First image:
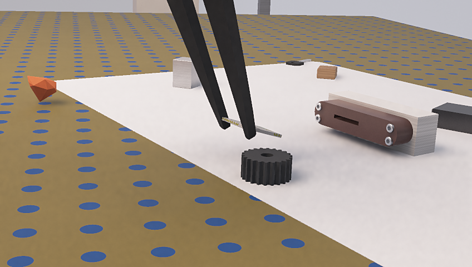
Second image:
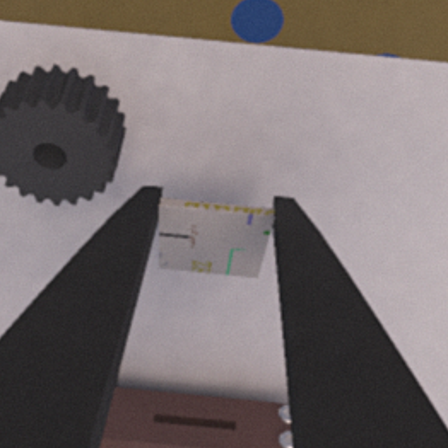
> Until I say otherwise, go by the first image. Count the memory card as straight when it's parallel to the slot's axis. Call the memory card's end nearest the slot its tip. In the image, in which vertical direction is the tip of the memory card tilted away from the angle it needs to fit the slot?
Down

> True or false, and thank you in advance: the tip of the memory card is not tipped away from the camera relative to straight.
False

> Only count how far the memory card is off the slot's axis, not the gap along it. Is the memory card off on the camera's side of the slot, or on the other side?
the other side
